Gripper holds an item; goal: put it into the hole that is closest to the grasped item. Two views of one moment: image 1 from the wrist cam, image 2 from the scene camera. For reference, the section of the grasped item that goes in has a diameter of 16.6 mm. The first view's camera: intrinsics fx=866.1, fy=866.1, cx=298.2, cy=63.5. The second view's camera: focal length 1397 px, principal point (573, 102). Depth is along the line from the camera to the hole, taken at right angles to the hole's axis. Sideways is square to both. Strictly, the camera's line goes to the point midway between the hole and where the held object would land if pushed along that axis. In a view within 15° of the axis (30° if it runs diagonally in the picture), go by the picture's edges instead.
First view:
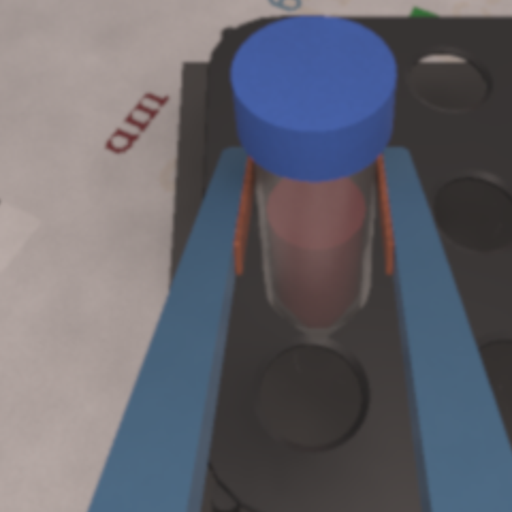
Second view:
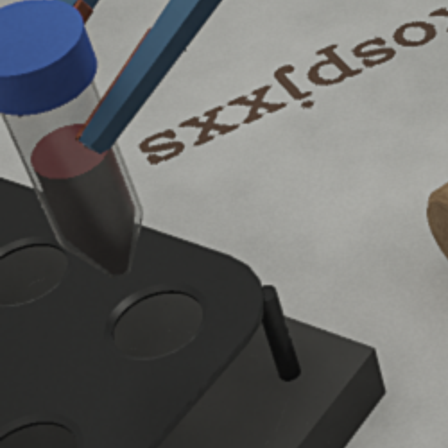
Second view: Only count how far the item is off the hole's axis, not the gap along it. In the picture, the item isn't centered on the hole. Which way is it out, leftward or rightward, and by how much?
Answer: Leftward, 3.1 mm

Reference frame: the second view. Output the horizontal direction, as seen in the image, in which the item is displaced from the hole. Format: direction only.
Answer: left

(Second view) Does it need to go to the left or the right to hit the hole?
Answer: right

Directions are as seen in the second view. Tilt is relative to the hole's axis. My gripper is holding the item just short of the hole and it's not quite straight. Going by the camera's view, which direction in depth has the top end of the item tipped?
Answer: Toward the camera

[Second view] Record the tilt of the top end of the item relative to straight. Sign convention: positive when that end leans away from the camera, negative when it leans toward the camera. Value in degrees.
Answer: -6°

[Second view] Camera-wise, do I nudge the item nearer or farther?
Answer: farther
